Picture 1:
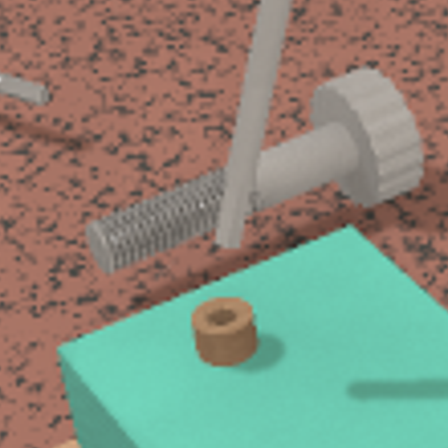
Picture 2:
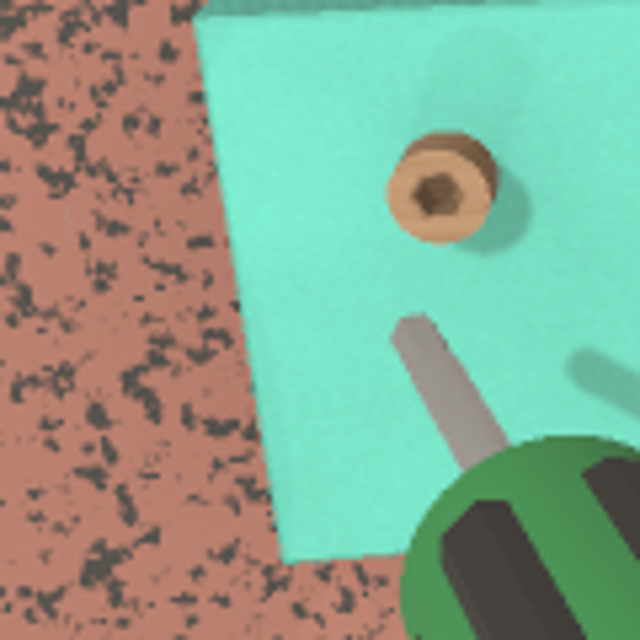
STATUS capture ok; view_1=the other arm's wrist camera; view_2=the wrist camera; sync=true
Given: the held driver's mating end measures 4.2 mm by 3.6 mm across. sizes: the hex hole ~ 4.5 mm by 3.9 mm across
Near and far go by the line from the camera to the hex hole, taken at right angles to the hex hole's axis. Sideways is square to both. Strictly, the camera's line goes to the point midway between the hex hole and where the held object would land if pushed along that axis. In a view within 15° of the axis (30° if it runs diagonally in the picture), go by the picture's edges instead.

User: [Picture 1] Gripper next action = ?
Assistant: Swing the held driver's rear end 18° left and 8° to the near side, pivoting on its leading end. Move the held driver 0.23 cm left and 0.63 cm to the far side. Then guide it straight in.
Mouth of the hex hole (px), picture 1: [222, 315]
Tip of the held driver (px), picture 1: [227, 243]
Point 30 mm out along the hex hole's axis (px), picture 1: [193, 142]
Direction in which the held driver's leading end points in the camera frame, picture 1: [-0.22, 0.92, 0.33]
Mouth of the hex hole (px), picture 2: [438, 197]
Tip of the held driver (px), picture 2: [413, 333]
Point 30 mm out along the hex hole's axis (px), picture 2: [377, 319]
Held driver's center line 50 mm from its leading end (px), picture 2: [549, 565]
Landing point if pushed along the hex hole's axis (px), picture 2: [444, 265]
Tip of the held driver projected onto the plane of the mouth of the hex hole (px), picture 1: [242, 338]
